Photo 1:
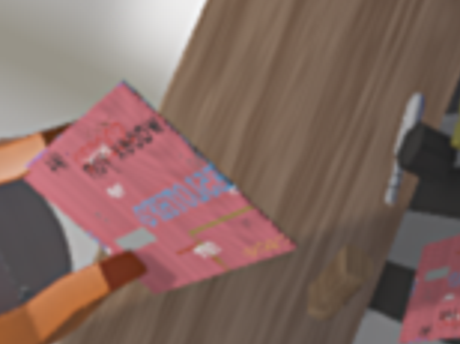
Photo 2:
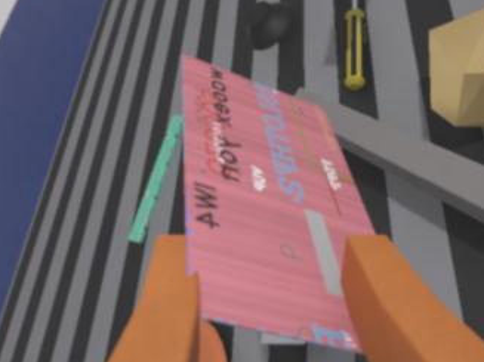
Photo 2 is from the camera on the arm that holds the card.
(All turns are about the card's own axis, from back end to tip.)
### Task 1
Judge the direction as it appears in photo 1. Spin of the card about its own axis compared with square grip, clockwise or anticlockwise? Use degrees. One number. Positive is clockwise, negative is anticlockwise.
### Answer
-25

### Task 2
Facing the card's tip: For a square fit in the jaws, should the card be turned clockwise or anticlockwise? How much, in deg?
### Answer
Clockwise, 25°

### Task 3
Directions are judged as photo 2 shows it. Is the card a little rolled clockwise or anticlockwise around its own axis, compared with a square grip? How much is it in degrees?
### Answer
Clockwise, 25°
